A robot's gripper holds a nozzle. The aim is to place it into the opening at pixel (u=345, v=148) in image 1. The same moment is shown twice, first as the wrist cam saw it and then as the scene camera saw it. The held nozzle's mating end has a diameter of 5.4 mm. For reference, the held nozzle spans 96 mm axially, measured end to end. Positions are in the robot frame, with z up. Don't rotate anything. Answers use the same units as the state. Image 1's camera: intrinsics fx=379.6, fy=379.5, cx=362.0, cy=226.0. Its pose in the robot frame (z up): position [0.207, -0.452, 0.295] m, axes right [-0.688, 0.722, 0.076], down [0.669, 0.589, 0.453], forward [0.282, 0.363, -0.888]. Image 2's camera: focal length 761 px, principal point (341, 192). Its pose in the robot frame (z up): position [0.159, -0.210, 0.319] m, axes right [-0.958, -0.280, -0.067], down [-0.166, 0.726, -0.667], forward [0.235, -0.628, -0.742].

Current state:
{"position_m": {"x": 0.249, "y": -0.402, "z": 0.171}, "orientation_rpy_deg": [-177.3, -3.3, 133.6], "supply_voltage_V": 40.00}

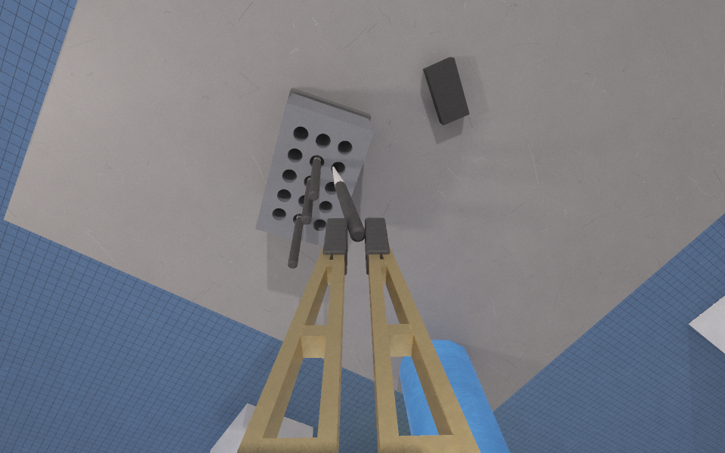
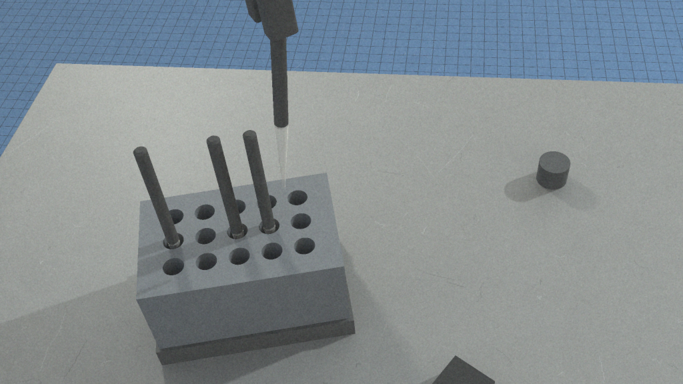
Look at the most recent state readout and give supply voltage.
40.00 V
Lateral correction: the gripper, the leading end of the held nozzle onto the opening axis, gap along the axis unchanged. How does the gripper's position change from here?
{"x": -0.007, "y": 0.004, "z": 0.000}
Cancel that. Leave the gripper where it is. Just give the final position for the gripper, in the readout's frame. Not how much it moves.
{"x": 0.249, "y": -0.402, "z": 0.171}
